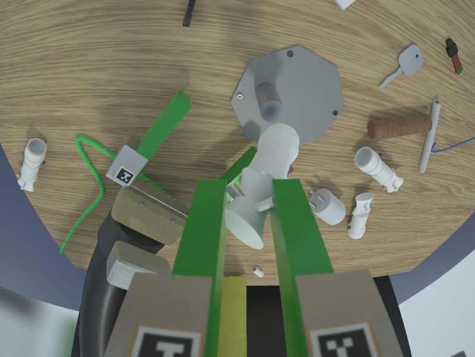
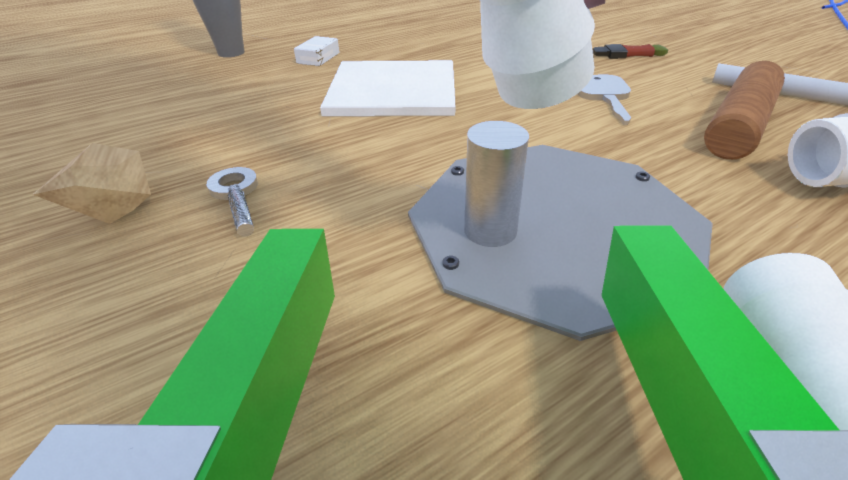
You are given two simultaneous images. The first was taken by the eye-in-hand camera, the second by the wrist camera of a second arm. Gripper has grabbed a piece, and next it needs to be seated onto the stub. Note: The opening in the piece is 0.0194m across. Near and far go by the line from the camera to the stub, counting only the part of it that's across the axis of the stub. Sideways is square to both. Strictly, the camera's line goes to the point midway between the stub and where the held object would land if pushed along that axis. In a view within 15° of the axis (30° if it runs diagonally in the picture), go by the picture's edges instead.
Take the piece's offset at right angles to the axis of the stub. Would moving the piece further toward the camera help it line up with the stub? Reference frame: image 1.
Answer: Yes

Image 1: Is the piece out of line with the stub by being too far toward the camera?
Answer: No

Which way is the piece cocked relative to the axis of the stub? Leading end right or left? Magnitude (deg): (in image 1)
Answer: 20° right

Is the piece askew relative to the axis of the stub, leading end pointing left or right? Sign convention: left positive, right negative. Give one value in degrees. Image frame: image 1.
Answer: -20

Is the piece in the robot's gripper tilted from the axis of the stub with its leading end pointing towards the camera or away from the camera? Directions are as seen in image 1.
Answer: away
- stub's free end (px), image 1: (272, 111)
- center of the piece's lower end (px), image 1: (281, 139)
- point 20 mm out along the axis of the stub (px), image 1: (278, 126)
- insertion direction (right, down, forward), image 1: [-0.03, -0.70, 0.72]
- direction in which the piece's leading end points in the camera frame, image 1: [0.36, -0.60, 0.71]
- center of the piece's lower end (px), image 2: (544, 77)
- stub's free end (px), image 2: (498, 134)
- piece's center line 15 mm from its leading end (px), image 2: (533, 25)
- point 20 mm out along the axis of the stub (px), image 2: (503, 66)
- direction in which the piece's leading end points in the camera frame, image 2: [0.35, 0.58, 0.73]
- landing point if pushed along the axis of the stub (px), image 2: (535, 143)
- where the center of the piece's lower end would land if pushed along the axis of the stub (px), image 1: (276, 124)

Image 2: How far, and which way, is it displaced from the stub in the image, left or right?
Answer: 11.0 mm right
